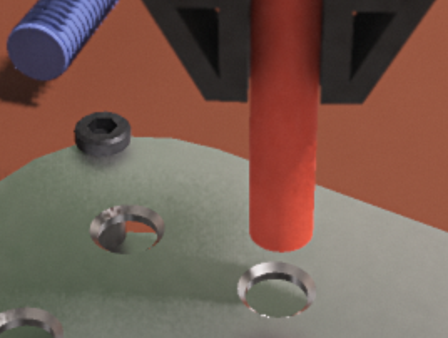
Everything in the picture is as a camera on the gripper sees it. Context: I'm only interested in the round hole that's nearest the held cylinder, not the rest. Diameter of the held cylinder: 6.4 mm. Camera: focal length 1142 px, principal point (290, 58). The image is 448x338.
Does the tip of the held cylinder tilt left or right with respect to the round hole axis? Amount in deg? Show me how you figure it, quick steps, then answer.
Tip at (281, 230)
20 mm back along its center line: (284, 61)
If it were straight, that would be at (292, 63)
The difference has a component of 7.8 px left
At about 10.98 px/mm, that's 7.8 / 10.98 = 0.7 mm
Its upper end leans asin(0.7 / 20) = 2° that way, so its tip points right
So: Right, 2°
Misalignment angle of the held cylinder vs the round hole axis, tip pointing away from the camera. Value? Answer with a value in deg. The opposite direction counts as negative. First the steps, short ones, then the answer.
If it were straight, the held cylinder would be seen about 49° from end-on
It's seen about 50° from end-on
Its upper end leans 50 - 49 = 1° away from the camera, so its tip points towards the camera
So: -1
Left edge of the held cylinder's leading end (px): (249, 229)
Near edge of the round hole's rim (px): (275, 312)
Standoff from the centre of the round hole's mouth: 7.9 mm
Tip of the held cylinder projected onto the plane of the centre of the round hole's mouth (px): (277, 288)
